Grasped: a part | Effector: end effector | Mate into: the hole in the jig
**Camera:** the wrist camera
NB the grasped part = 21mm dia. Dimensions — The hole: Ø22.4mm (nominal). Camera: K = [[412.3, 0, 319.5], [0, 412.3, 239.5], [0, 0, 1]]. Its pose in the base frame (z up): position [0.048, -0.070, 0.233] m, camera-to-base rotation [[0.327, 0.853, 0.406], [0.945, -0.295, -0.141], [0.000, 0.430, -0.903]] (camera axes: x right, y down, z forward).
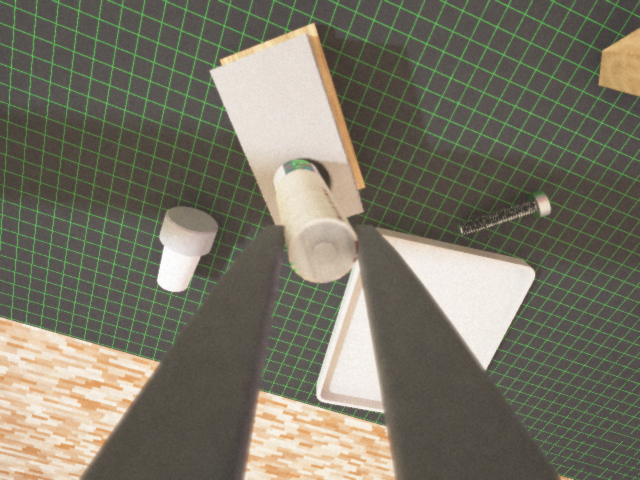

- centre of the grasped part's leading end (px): (297, 182)
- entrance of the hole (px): (305, 184)
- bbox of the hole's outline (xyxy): [280, 159, 330, 207]
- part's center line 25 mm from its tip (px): (304, 201)
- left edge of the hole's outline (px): (281, 180)
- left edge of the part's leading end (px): (273, 180)
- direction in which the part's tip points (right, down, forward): [-0.16, -0.41, 0.90]
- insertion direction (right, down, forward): [0.00, -0.43, 0.90]
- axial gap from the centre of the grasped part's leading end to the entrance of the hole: 1.7 mm
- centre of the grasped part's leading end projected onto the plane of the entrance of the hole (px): (297, 181)

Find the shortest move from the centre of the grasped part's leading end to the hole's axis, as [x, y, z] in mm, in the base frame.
[2.4, 3.2, 0.0]

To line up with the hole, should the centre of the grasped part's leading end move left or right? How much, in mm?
3.9 mm right

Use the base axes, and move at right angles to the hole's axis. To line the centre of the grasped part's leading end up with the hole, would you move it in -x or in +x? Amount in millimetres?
2.4 mm +x

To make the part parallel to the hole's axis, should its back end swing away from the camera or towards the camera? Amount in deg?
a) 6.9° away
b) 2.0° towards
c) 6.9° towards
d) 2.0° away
d

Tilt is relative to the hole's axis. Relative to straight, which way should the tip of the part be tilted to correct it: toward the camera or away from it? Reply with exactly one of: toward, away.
toward

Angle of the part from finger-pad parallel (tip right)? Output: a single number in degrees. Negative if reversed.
-9.4

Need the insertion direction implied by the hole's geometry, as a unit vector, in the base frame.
[0.00, 0.00, -1.00]

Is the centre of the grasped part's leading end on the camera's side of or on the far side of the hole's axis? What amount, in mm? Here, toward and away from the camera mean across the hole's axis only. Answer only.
0.7 mm to the camera's side
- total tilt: 9.4°
